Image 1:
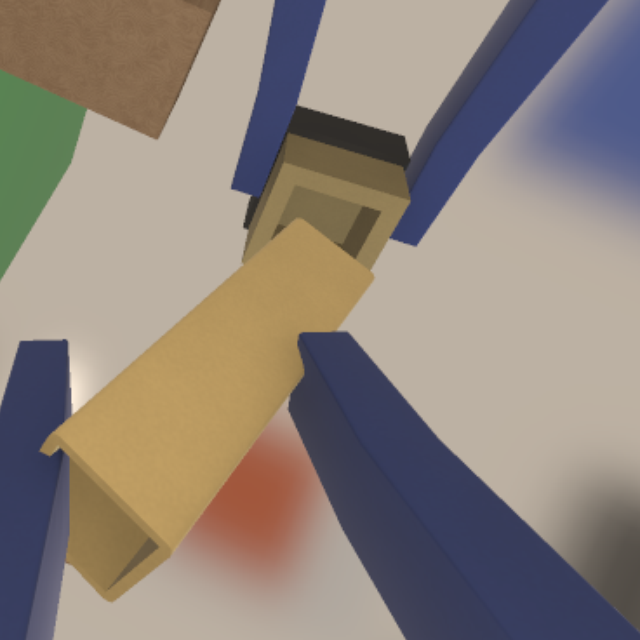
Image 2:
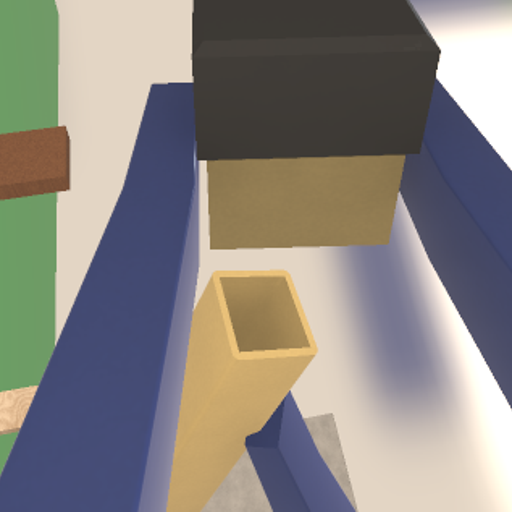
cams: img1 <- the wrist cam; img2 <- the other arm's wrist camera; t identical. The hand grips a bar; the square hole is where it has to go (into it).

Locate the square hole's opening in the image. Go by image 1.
(320, 234)
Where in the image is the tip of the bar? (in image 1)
(308, 277)
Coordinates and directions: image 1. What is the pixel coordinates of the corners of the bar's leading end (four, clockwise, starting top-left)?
(297, 215), (377, 277), (317, 335), (247, 277)
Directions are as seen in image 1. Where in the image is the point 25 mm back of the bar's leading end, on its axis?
(260, 329)
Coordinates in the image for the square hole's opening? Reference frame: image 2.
(287, 181)
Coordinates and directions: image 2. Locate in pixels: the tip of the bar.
(263, 311)
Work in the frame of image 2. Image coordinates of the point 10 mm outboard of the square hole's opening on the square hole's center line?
(285, 216)
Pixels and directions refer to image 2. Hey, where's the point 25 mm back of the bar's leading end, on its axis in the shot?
(226, 371)
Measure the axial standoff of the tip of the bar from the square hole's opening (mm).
33
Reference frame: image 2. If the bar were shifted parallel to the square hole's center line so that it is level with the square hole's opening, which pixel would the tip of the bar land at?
(267, 204)
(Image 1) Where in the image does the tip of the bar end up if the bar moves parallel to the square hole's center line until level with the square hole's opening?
(311, 209)
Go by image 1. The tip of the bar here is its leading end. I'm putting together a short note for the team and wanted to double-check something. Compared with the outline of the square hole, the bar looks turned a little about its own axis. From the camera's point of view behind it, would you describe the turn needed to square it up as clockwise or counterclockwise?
Counterclockwise
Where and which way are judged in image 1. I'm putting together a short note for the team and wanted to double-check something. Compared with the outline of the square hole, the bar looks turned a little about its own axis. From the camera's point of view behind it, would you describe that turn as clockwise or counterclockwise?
Clockwise
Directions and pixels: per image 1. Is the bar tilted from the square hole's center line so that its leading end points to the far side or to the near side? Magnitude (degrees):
7 degrees to the far side
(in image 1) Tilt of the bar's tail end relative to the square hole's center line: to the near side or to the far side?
Near side
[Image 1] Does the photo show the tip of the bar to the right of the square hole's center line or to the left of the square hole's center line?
Left
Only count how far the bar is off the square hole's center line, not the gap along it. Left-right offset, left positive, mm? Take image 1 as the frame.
2 mm
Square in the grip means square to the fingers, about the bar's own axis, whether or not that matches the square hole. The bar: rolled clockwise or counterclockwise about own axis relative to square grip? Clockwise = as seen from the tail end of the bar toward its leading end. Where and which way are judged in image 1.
Clockwise
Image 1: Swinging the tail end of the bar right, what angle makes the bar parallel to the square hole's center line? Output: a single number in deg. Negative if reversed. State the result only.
19
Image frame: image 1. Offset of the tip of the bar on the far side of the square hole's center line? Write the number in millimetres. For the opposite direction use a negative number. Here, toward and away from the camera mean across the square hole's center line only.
-7
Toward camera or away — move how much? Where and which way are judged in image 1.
7 mm away from the camera.
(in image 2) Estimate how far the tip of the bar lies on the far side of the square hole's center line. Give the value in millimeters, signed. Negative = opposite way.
-6
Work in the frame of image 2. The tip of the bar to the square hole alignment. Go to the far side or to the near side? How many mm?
6 mm to the far side
